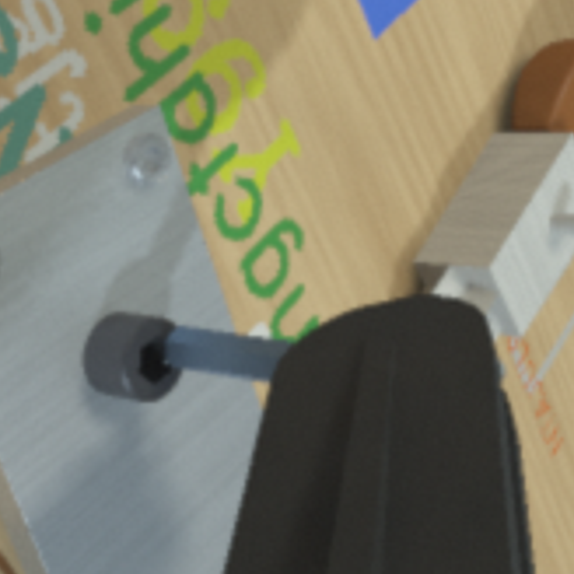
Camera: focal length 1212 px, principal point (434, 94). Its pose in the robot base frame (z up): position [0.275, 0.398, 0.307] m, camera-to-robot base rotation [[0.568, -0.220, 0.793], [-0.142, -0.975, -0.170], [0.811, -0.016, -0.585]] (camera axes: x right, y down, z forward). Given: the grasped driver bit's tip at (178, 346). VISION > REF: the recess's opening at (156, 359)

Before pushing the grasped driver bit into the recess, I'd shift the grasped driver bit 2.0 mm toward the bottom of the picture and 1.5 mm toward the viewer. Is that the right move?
No. Tilt the grasped driver bit's tail end 2 deg toward the viewer, pivoting on its tip. Roll it 11 deg clockwise, as seen from its tail end. Then make that move, and push it straight in.
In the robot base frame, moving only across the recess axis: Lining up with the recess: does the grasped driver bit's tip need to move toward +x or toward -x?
-x
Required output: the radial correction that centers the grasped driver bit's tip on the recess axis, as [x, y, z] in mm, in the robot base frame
[-2.3, -1.0, 0.0]
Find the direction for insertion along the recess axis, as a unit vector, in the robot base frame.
[0.00, 0.00, -1.00]
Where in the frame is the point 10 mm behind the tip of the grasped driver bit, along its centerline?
(237, 355)
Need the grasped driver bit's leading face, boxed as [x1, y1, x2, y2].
[163, 325, 192, 368]
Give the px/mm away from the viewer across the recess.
6.0
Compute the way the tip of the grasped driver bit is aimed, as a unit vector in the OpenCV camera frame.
[-0.83, 0.01, 0.56]
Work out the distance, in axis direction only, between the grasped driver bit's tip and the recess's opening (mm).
1.8 mm
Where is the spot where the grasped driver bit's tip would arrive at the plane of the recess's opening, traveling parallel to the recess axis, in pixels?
(168, 345)
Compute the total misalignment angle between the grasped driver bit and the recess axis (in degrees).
2 deg
